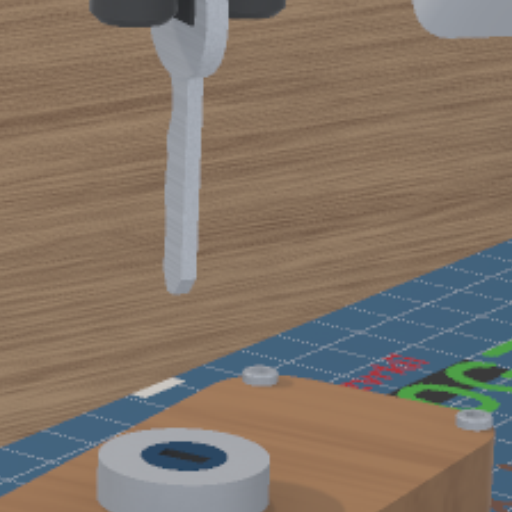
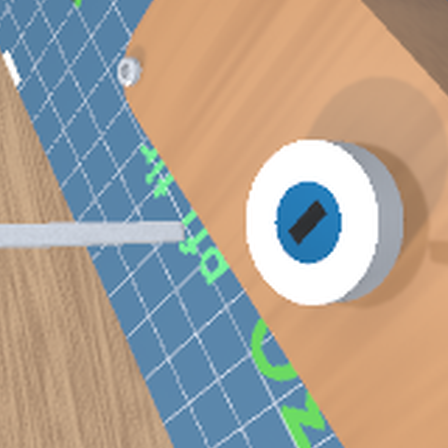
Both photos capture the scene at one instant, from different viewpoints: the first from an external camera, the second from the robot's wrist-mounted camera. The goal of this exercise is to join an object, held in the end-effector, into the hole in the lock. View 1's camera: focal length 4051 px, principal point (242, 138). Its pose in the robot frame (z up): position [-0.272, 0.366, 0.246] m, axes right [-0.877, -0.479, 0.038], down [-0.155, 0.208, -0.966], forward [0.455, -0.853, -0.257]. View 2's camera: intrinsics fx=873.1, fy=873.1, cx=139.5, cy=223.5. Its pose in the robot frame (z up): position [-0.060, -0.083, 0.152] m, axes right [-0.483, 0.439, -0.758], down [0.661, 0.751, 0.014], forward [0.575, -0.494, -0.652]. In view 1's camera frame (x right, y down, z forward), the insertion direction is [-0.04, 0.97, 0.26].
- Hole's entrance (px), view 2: (307, 222)
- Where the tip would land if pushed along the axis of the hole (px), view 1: (172, 451)
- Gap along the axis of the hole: 25.3 mm
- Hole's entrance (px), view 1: (184, 456)
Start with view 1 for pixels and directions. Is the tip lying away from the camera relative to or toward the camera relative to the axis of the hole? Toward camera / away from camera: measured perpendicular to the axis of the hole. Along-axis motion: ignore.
Away
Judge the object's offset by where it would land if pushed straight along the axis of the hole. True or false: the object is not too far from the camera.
False
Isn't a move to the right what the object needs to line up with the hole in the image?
Yes
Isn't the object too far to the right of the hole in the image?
No
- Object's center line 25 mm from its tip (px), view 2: (30, 236)
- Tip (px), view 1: (177, 292)
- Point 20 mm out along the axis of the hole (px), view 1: (188, 330)
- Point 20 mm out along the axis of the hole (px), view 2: (218, 224)
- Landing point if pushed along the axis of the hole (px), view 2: (294, 229)
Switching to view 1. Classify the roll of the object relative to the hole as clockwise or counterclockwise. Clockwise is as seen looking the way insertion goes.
Clockwise
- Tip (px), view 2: (179, 232)
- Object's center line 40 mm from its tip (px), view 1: (186, 33)
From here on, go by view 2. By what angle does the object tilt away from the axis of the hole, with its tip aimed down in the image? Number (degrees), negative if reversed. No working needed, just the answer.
0.0
